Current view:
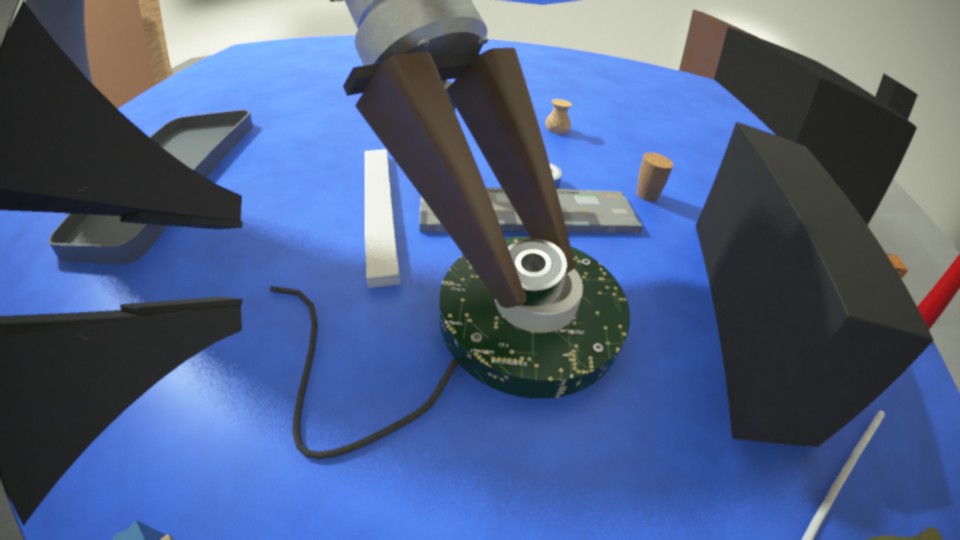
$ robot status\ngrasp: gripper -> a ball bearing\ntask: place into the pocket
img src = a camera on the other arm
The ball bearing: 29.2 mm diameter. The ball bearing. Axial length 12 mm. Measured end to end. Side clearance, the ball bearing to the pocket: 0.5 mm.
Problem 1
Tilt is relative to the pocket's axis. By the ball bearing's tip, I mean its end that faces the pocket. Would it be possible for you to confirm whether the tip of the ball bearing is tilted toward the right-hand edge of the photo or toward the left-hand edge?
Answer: It is tilted toward the right-hand edge.
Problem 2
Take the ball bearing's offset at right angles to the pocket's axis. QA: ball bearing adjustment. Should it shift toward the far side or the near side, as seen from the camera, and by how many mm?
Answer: Far side, 5 mm
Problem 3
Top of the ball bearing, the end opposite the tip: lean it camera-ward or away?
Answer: Away
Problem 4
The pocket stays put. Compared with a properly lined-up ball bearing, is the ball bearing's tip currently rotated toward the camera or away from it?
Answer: The tip is rotated 9° away from the camera.
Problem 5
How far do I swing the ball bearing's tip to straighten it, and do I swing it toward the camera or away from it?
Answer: 9°, toward the camera
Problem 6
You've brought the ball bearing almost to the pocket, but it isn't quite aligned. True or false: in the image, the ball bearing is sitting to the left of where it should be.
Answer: True
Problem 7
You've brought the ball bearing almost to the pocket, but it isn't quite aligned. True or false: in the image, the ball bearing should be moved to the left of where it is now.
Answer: False
